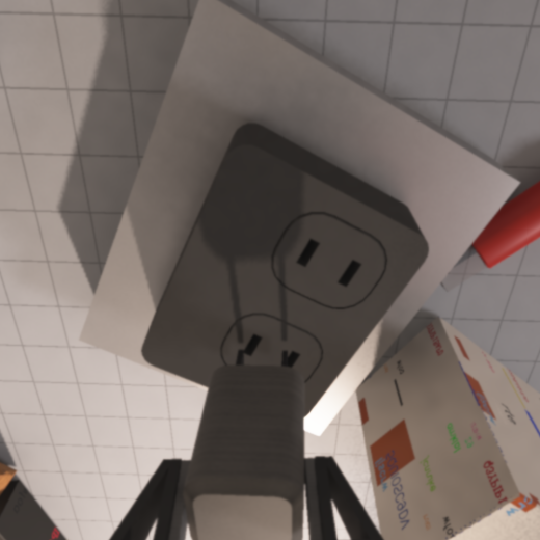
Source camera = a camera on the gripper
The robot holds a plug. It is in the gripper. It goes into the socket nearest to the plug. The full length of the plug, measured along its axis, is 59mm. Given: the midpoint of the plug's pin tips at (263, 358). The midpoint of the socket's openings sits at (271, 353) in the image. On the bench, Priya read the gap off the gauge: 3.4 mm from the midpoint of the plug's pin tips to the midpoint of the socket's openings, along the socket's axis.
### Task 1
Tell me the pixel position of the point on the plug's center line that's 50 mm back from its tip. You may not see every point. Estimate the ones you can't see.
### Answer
(247, 493)

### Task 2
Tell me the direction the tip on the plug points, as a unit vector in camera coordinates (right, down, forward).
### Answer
[0.06, -0.58, 0.81]

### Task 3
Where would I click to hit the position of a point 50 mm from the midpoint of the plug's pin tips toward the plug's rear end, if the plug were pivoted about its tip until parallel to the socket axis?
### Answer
(255, 494)

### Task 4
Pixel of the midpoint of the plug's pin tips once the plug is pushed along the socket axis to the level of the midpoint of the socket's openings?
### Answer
(263, 351)

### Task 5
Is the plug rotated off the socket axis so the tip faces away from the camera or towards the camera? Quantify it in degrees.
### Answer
0 deg

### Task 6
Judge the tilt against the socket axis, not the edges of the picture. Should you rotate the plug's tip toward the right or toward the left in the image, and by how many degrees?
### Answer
Toward the left, 2°

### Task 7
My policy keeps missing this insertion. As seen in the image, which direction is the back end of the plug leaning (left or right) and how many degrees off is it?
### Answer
Left, 2 degrees

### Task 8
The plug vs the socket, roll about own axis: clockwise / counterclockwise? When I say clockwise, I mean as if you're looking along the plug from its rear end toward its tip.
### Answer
Counterclockwise

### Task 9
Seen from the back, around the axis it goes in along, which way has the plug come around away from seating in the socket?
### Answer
Counterclockwise

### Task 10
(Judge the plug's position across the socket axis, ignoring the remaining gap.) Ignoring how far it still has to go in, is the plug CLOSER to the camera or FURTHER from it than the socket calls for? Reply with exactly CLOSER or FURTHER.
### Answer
CLOSER

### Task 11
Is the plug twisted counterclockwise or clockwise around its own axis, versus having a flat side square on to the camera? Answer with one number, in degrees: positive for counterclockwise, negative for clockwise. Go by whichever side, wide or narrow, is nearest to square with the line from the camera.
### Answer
7
